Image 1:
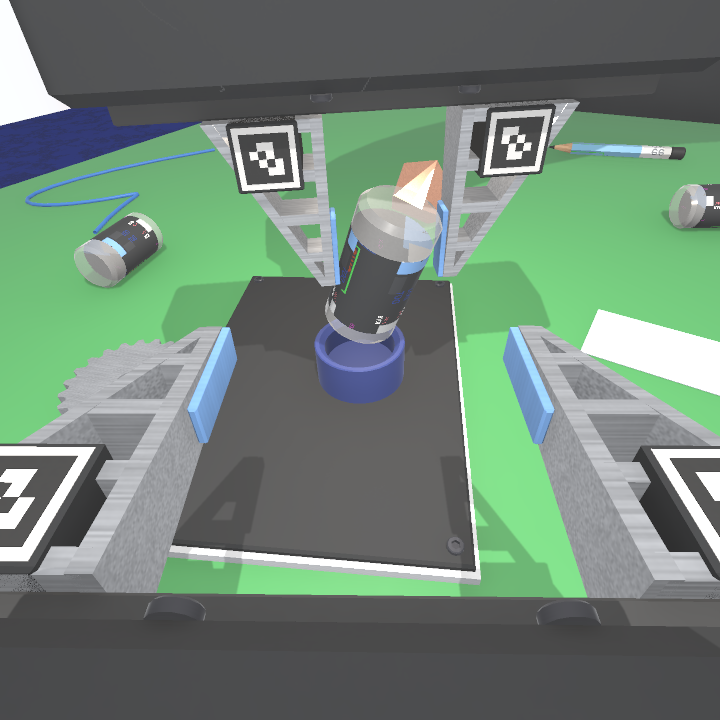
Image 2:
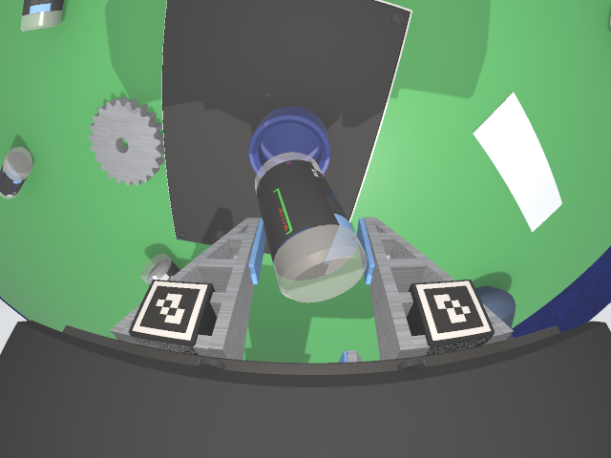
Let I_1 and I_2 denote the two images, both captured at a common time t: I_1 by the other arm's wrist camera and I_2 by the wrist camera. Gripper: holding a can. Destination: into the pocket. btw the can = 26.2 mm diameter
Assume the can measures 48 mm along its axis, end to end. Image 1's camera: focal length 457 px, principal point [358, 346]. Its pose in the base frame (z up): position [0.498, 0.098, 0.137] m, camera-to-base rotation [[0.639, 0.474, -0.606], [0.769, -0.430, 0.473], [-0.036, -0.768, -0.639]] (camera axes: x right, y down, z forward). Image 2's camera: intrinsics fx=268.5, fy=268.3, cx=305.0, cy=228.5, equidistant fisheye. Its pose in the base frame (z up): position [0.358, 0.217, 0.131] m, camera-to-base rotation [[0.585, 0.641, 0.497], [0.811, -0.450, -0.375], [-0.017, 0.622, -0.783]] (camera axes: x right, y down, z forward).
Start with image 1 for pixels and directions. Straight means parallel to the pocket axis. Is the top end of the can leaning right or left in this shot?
Right.
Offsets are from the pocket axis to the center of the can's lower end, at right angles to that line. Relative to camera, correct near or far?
Far
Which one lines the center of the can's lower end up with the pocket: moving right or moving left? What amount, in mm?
left, 0.1 mm
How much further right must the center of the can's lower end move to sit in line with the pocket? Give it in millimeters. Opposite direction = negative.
-0.1
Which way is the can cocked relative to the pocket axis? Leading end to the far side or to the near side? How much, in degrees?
far side, 9.4°
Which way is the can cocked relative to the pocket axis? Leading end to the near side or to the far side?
far side
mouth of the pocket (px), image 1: [359, 340]
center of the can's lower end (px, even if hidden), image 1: [358, 319]
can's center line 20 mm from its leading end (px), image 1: [374, 279]
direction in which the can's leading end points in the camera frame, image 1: [-0.27, 0.64, 0.72]
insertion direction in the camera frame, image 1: [0.04, 0.77, 0.64]
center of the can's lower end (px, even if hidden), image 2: [287, 178]
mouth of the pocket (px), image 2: [289, 155]
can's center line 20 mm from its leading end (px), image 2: [300, 212]
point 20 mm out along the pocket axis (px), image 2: [285, 176]
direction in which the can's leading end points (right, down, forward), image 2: [-0.27, -0.72, 0.64]
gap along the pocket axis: 13.2 mm
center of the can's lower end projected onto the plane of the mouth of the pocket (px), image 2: [289, 164]
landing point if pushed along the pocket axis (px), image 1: [360, 347]
